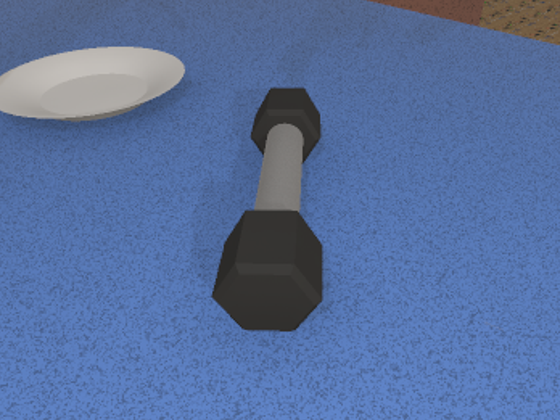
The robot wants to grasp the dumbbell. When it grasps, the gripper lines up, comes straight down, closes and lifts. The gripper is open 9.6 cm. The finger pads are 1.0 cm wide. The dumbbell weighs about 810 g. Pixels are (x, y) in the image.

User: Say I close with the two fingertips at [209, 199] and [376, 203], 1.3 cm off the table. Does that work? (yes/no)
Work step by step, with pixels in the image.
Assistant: Way in: clear.
The fingers overlap it by 2.0 cm from their tips.
Width at the pads: 2.3 cm
Once gripped, the pads press on it head-on.
Weight: about 810 g
Center of mass: [280, 182], 0.7 cm horizontally from the middle of where it's gripped
The pads can hold that.
Answer: yes
